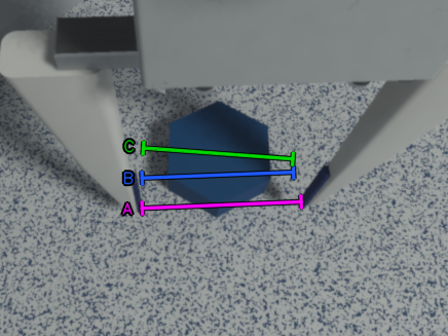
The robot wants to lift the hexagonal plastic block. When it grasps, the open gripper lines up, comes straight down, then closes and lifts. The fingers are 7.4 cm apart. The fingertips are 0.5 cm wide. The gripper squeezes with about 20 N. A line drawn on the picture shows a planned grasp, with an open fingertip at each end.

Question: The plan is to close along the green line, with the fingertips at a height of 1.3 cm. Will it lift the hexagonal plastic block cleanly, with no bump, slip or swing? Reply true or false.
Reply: true
